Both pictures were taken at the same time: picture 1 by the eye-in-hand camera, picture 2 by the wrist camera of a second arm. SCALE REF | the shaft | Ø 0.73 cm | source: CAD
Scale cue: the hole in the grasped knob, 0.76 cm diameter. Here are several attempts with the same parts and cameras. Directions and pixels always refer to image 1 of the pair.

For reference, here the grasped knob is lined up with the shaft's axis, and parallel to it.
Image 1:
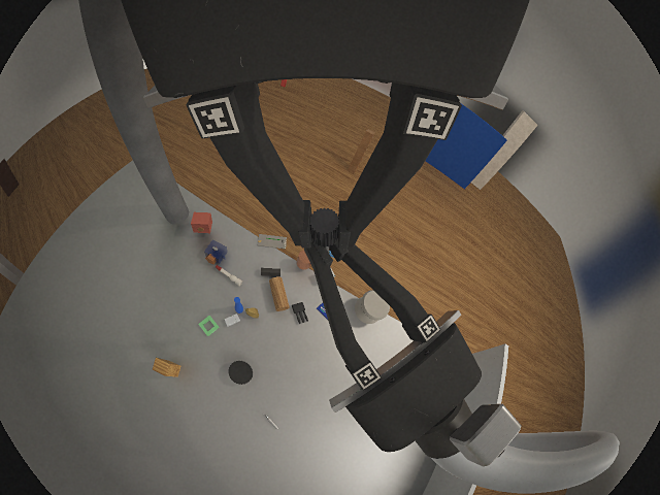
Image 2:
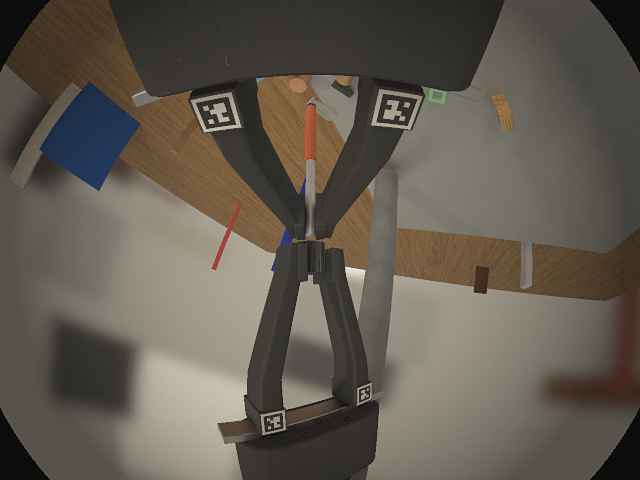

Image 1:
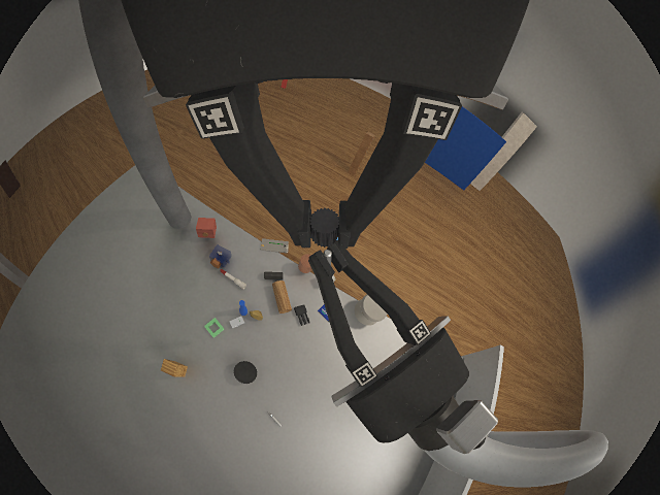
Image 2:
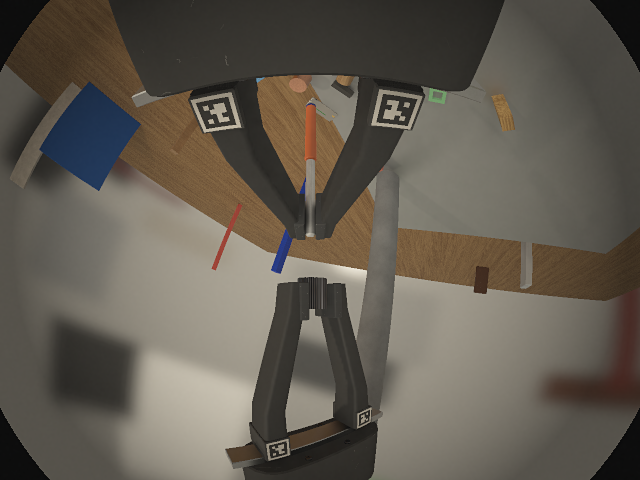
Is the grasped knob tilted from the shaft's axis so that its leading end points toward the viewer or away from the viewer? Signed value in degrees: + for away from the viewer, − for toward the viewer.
0
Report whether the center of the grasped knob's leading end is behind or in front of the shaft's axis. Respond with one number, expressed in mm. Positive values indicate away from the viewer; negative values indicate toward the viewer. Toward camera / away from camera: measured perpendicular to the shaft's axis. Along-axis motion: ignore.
2
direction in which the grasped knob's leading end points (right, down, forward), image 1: [-0.03, 0.41, 0.91]
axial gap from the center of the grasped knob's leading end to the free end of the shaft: 30 mm

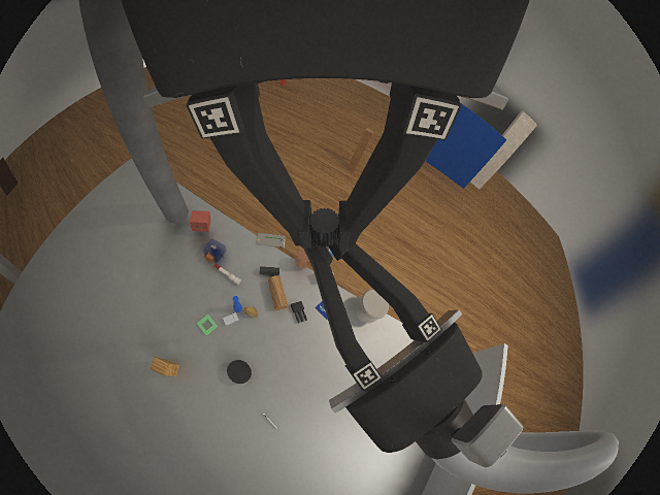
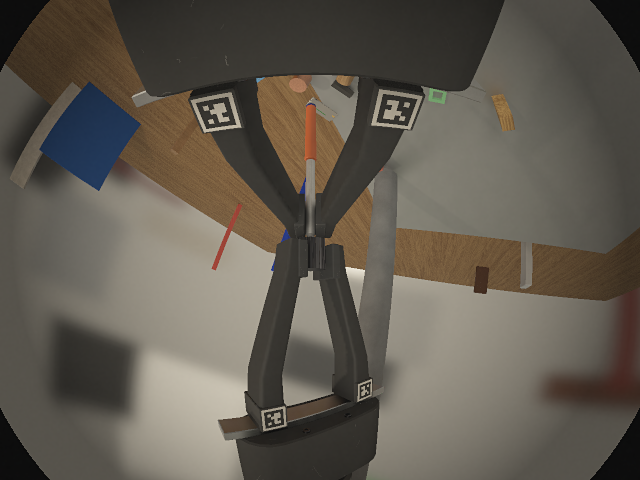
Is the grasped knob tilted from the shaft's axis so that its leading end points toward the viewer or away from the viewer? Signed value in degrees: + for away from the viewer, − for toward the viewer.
0
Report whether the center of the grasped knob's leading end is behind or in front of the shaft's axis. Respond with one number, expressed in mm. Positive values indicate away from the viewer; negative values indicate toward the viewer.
0
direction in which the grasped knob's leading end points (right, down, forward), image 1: [-0.01, 0.41, 0.91]
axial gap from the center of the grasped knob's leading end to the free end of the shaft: 3 mm

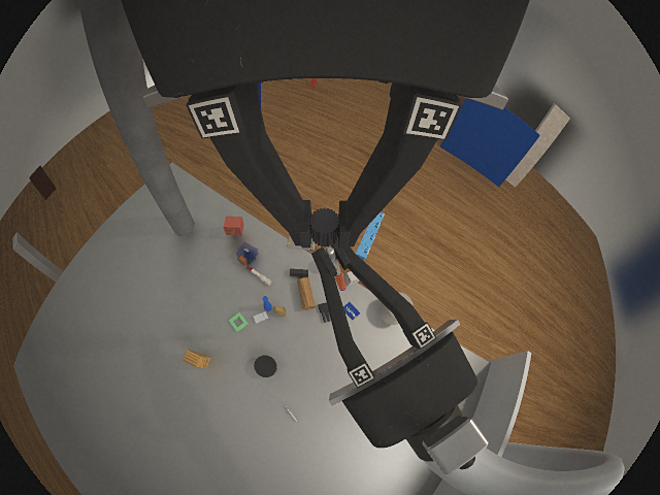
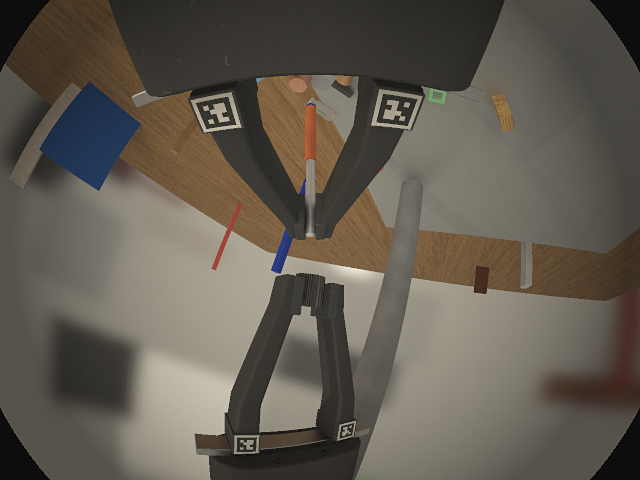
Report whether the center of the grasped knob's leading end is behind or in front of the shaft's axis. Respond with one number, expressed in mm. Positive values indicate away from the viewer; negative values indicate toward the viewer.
0
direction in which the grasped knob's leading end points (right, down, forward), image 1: [-0.01, 0.41, 0.91]
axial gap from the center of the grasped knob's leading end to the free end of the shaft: 28 mm
